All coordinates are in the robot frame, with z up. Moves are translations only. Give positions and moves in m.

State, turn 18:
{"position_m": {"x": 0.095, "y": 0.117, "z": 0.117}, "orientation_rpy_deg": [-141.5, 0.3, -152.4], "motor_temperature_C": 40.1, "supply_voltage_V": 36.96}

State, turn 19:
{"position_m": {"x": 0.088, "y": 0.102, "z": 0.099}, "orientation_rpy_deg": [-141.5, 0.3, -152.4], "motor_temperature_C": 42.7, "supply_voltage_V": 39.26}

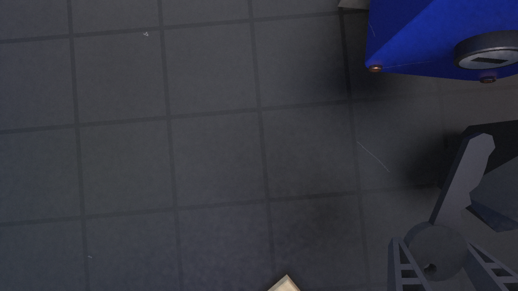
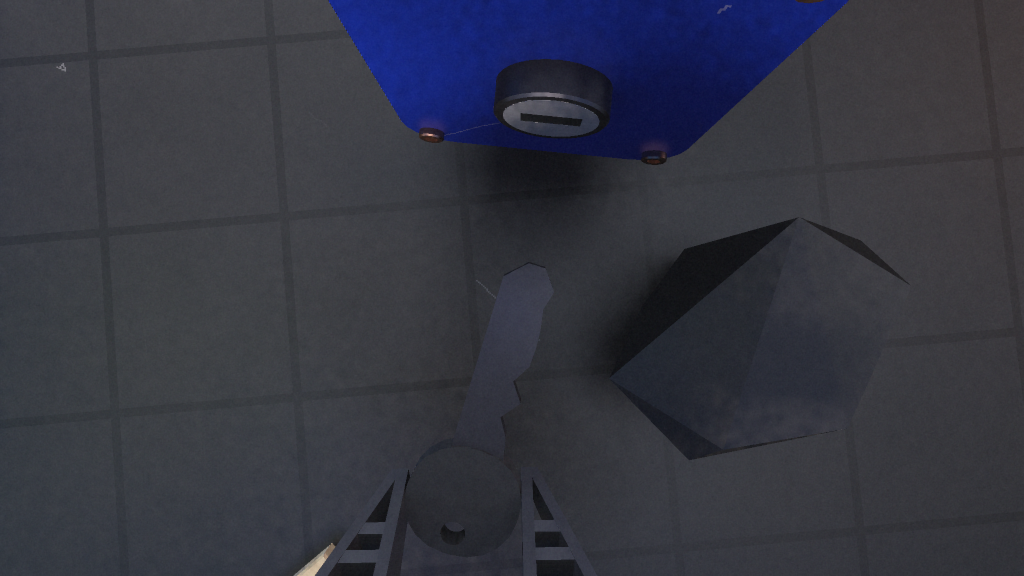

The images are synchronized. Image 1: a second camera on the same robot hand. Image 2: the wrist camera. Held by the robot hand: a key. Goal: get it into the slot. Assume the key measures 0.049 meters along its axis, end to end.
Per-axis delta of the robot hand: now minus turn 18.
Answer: {"x": -0.007, "y": -0.015, "z": -0.018}
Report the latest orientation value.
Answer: [-141.5, 0.3, -152.4]
